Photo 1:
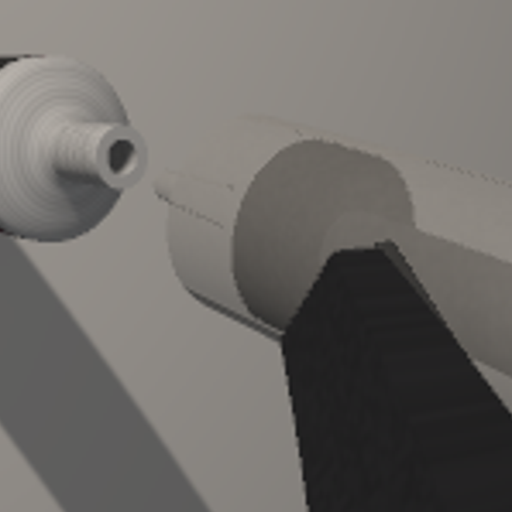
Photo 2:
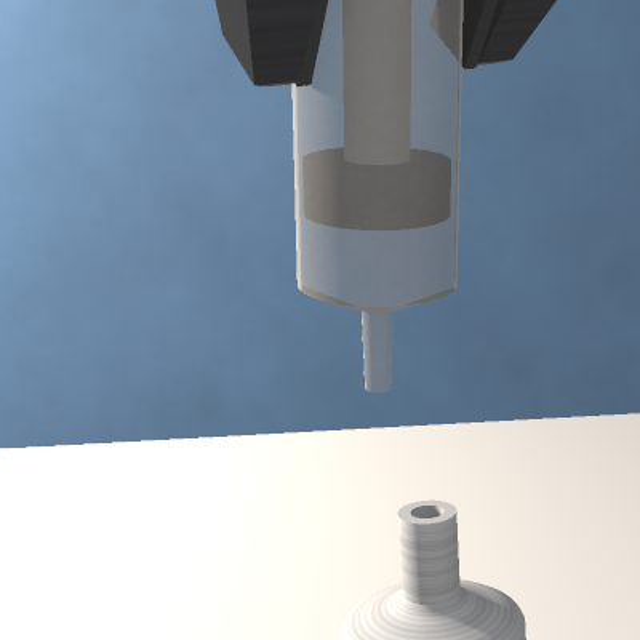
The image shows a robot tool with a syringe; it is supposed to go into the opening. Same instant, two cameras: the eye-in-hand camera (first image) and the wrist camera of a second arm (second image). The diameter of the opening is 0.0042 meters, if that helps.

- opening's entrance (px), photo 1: [122, 157]
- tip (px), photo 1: [165, 184]
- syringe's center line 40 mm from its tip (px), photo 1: [468, 301]
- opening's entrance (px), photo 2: [427, 511]
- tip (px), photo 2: [377, 388]
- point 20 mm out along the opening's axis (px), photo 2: [419, 356]
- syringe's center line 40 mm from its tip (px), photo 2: [377, 33]
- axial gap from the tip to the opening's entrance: 17.7 mm
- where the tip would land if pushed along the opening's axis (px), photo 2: [386, 528]
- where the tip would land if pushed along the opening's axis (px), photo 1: [74, 170]
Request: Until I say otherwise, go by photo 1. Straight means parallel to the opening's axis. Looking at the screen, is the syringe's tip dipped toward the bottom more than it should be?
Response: No
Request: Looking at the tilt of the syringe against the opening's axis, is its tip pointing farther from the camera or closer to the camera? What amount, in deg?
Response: closer, 1°
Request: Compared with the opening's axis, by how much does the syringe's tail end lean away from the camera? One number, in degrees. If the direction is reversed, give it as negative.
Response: 1
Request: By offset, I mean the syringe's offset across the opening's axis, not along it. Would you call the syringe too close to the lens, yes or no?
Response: Yes
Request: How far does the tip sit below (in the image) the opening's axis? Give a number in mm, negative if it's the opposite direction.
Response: 2.2
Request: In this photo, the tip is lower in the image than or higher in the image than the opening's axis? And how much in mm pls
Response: lower, 2.2 mm
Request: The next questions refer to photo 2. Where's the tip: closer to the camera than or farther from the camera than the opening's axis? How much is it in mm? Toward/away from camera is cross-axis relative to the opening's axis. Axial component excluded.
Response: closer, 4.3 mm
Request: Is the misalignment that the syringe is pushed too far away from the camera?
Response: No
